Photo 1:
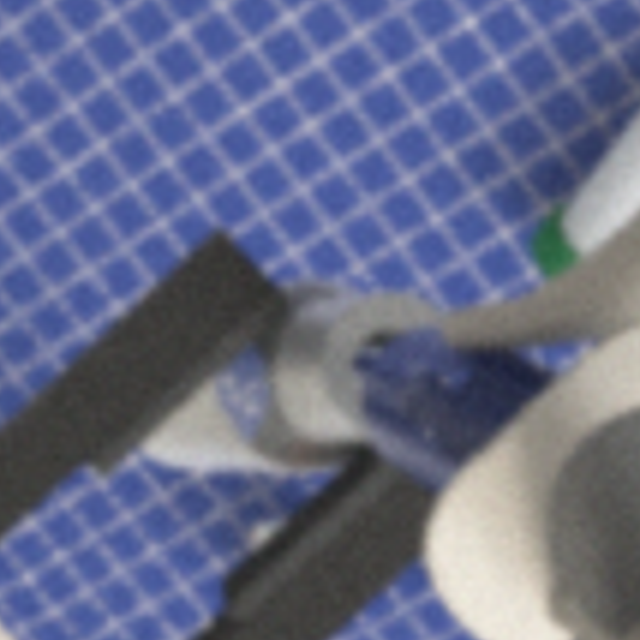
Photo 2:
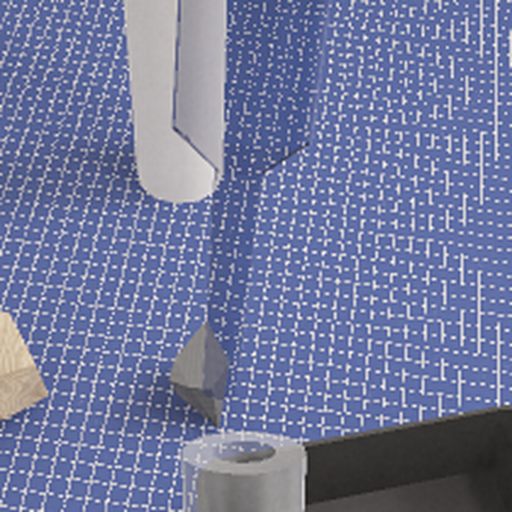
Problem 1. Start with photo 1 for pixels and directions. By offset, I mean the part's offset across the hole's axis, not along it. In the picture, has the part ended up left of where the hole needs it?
Yes
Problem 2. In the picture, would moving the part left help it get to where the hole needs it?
No
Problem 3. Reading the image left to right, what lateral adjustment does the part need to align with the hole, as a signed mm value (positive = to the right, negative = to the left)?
+4.1 mm
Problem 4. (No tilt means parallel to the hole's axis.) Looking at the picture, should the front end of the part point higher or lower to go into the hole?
lower
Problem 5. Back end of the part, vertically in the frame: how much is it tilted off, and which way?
8.5°, down
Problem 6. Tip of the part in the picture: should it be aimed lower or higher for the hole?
lower
